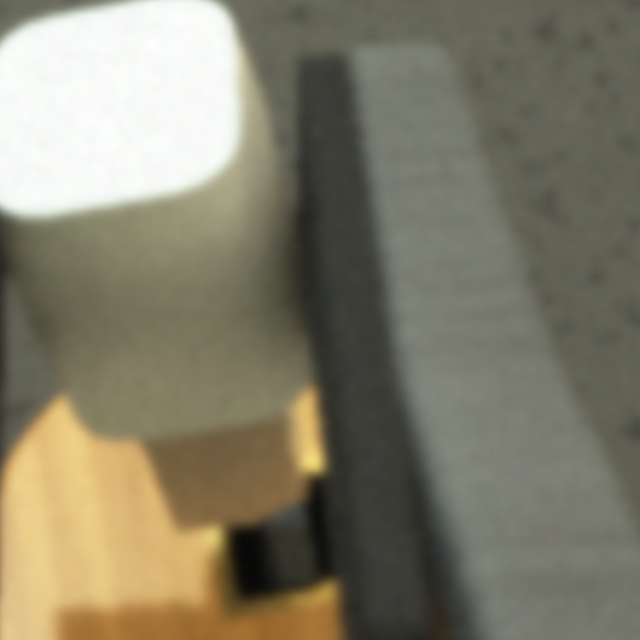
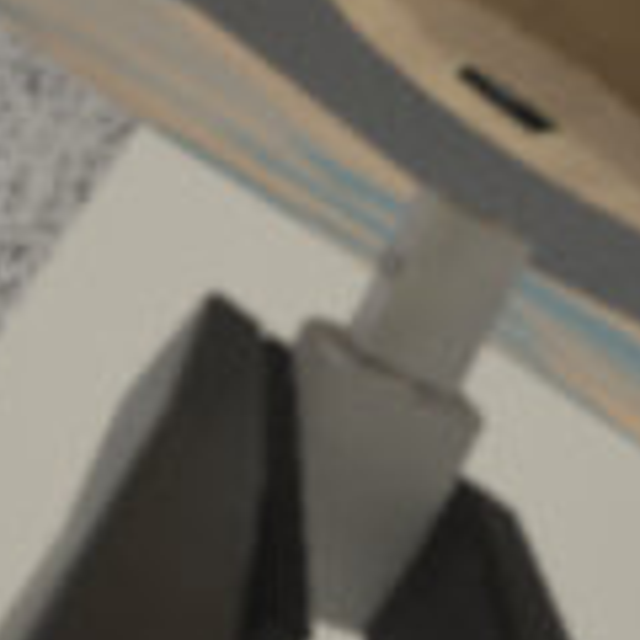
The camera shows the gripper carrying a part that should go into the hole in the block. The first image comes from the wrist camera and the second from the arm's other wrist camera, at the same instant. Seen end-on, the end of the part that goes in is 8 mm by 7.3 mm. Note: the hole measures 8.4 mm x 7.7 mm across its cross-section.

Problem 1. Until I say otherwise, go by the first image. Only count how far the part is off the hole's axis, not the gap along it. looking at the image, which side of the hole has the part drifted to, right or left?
left
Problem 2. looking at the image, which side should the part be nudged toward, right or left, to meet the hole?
right
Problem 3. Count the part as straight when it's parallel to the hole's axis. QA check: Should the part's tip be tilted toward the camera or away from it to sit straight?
The tip should be tilted 6° away from the camera.
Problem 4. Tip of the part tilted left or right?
Right
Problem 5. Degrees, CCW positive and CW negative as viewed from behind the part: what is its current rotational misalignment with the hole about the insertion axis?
-7°
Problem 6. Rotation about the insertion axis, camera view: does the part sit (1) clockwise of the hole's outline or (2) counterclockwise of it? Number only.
1
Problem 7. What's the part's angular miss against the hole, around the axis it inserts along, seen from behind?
7 degrees clockwise
